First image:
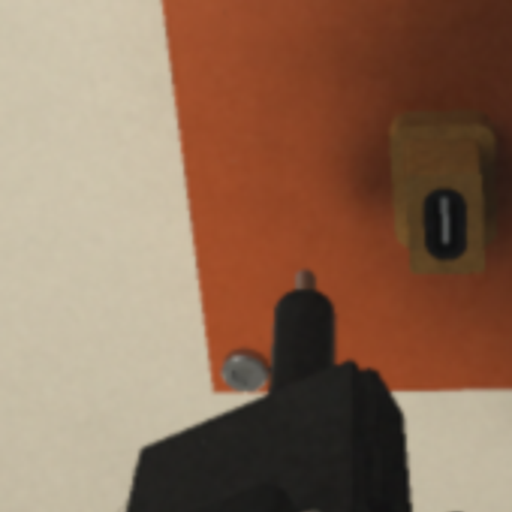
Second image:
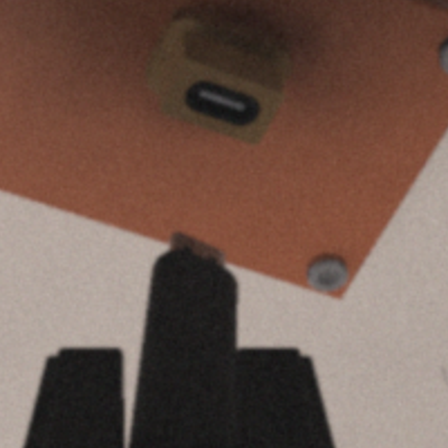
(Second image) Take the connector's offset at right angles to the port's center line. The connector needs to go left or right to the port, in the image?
Right
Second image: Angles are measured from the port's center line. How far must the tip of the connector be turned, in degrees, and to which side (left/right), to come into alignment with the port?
5 degrees, left
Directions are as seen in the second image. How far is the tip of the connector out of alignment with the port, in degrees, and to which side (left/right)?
5 degrees, right
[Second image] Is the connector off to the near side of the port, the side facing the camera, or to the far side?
far
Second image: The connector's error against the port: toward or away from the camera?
Away
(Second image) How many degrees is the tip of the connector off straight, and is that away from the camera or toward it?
6°, away from the camera
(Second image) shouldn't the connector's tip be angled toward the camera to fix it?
yes
